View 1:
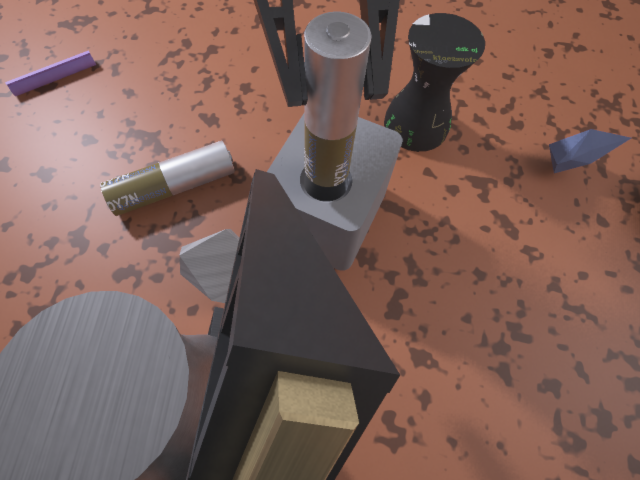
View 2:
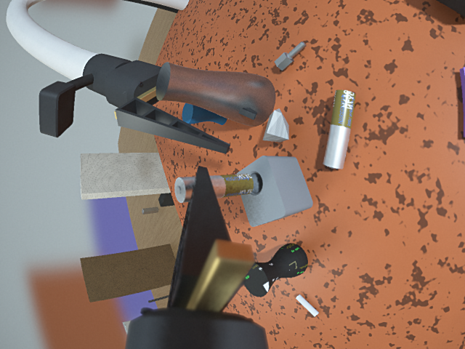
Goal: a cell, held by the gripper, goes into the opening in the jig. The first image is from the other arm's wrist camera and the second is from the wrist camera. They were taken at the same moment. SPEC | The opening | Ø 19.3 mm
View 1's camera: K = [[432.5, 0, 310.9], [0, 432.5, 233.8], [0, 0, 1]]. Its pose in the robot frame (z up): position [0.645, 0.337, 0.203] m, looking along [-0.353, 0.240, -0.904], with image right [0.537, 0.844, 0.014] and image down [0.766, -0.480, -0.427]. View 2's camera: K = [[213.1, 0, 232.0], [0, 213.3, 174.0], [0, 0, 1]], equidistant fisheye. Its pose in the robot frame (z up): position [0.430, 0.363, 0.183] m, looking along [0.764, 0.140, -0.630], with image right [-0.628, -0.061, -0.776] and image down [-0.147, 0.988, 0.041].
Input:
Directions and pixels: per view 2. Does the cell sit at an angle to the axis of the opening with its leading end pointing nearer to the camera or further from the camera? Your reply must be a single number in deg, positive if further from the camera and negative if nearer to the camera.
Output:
0.0
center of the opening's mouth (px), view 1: (326, 180)
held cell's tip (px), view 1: (327, 168)
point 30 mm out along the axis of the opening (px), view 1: (329, 135)
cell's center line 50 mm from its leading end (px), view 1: (334, 75)
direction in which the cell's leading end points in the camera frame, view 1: [-0.01, 0.43, 0.90]
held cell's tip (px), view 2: (246, 184)
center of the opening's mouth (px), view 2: (253, 183)
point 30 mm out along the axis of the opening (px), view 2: (228, 185)
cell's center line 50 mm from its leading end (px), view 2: (197, 188)
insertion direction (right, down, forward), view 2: [0.78, -0.04, 0.63]
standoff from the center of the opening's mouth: 8.9 mm
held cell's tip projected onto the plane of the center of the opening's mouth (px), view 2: (253, 183)
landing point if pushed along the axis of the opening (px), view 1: (326, 180)
